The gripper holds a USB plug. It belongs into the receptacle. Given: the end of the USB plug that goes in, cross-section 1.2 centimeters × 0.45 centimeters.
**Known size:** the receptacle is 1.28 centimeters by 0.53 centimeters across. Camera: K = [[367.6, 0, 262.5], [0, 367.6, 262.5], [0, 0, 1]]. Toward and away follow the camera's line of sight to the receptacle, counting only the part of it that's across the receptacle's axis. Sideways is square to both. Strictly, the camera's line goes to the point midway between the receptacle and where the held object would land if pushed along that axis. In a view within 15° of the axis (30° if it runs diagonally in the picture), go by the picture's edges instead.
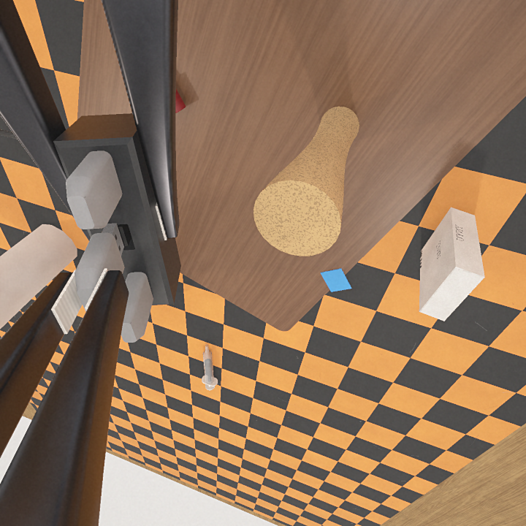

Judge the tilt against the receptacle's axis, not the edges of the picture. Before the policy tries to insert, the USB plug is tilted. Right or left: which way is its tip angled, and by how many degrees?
Left, 2 degrees
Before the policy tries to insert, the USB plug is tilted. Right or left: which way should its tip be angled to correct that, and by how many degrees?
Right, 2 degrees
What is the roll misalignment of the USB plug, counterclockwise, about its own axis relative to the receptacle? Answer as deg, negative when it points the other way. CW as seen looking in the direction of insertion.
0
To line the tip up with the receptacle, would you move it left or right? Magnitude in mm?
4 mm right
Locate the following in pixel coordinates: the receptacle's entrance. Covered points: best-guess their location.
[125, 237]
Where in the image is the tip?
[115, 235]
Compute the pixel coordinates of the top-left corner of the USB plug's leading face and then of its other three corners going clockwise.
[105, 223], [116, 222], [124, 246], [113, 247]
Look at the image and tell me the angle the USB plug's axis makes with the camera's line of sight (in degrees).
36
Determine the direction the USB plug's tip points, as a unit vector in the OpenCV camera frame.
[-0.11, -0.61, 0.79]
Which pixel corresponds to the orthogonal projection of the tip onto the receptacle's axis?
[125, 237]
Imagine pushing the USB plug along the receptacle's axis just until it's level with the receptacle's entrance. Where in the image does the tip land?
[115, 235]
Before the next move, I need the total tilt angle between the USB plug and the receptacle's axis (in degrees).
3
